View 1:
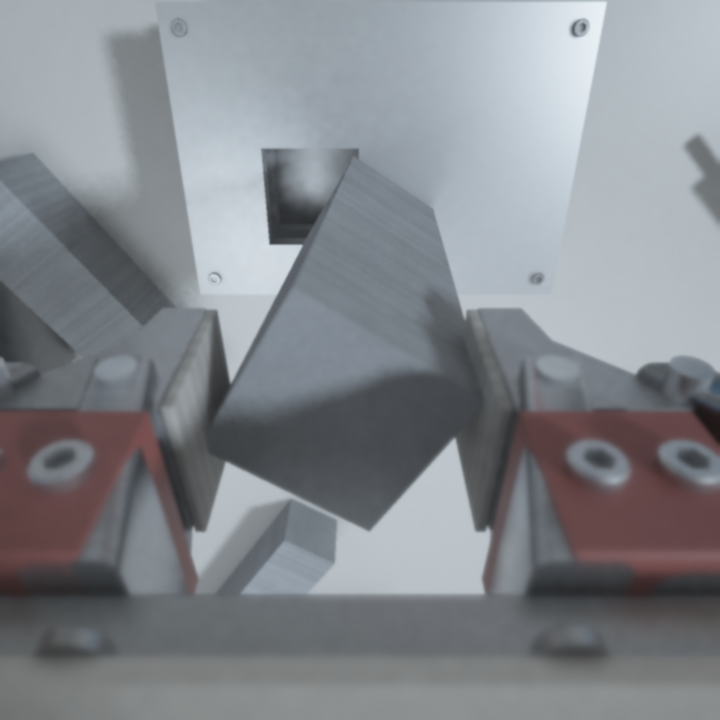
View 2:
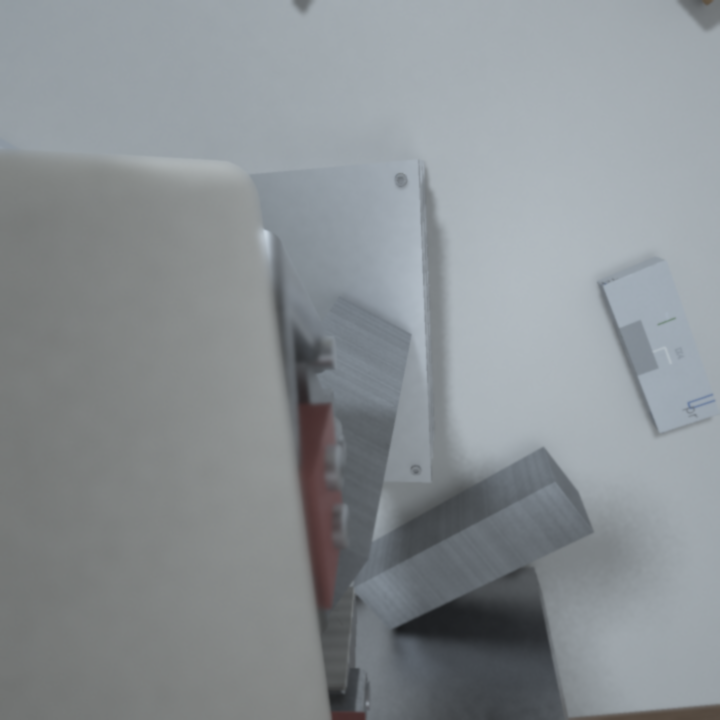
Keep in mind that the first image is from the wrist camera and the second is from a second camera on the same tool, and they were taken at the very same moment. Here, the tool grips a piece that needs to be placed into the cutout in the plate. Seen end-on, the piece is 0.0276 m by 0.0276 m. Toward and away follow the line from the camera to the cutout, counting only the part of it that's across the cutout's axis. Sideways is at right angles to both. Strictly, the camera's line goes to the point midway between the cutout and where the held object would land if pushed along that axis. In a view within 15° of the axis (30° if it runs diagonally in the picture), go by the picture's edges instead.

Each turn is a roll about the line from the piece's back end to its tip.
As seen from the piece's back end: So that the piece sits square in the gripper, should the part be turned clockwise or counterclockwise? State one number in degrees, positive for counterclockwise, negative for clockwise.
32
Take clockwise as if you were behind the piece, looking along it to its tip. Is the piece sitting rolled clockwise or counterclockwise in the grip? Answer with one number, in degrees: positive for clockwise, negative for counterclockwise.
32
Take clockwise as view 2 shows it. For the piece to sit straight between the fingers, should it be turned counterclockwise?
yes
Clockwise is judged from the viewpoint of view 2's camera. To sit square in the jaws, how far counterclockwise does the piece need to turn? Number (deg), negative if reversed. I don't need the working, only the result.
32
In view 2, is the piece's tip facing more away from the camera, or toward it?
away
